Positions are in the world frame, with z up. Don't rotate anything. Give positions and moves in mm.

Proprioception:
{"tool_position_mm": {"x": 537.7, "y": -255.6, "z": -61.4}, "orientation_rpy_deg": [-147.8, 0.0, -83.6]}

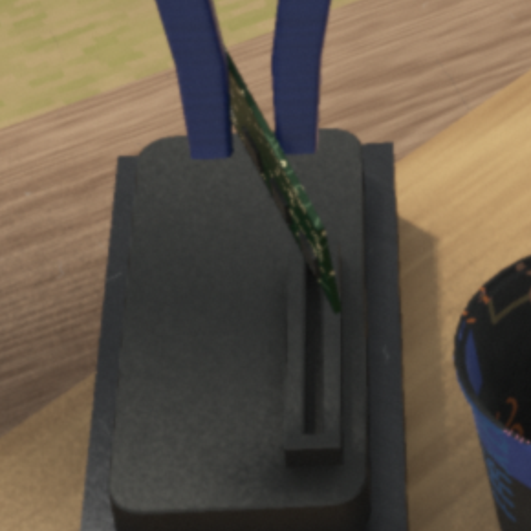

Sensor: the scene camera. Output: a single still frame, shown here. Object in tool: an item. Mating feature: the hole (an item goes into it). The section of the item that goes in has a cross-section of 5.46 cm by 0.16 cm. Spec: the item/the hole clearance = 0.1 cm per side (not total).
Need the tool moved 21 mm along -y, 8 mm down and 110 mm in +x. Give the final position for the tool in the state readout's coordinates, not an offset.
{"x": 647.7, "y": -276.6, "z": -69.4}
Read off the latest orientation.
[-147.8, 0.0, -83.6]
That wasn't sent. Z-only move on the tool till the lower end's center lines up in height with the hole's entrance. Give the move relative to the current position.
{"x": 0.0, "y": 0.0, "z": -35.6}
